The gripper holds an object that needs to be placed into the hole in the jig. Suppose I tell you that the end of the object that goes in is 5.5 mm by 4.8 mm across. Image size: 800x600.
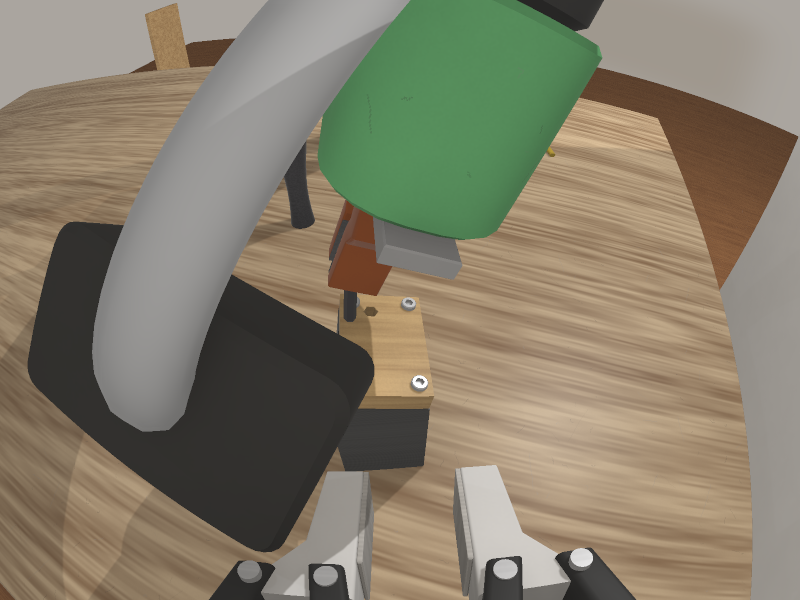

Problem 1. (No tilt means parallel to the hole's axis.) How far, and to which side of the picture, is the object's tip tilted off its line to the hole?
3.6° to the right

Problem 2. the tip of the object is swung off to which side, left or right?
right

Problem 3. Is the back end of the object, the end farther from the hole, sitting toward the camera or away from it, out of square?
Away from it

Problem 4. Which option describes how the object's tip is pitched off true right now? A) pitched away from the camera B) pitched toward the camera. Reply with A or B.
B

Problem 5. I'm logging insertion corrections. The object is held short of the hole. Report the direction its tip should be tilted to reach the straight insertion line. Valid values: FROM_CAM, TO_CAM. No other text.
FROM_CAM

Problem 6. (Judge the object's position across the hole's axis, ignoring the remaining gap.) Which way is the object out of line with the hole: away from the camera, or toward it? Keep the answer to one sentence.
It is out of line toward the camera.

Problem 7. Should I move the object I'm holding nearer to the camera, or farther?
I should move it farther.

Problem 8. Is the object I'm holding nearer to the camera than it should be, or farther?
It's nearer than it should be.

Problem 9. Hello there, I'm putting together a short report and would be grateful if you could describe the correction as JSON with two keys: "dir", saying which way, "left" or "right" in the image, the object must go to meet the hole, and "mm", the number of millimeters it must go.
{"dir": "right", "mm": 8.8}
